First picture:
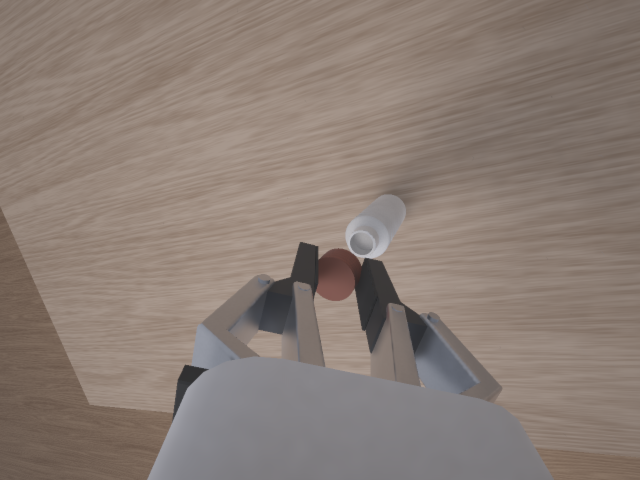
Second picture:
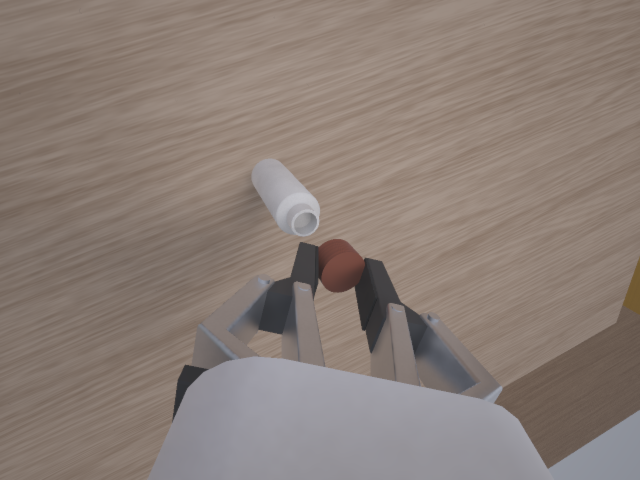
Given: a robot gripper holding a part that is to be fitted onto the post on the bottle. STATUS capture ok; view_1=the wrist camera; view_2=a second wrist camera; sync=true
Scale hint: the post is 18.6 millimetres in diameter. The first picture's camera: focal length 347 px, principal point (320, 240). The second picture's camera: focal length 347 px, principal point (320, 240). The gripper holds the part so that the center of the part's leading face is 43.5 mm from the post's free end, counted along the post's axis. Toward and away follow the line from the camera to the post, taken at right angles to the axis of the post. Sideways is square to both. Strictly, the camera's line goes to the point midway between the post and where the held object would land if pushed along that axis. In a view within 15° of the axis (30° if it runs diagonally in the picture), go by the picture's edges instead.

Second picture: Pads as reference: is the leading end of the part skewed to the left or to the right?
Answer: left

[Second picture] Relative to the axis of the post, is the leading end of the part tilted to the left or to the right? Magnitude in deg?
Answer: 0°

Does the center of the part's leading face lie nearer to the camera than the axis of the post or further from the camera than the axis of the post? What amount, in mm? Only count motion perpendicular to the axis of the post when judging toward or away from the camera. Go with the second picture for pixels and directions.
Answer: 0.1 mm nearer
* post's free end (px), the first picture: (361, 243)
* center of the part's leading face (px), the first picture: (340, 269)
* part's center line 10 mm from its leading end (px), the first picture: (334, 276)
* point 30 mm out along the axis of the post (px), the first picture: (348, 260)
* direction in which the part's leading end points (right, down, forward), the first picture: [0.36, -0.29, 0.89]
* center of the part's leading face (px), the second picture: (332, 258)
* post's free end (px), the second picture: (305, 223)
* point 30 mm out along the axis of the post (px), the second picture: (323, 246)
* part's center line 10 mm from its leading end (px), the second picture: (340, 268)
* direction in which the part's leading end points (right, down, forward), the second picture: [-0.36, -0.46, 0.81]
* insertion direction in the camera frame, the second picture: [-0.36, -0.46, 0.81]
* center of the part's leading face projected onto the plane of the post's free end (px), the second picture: (305, 223)
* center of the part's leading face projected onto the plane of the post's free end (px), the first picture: (361, 244)
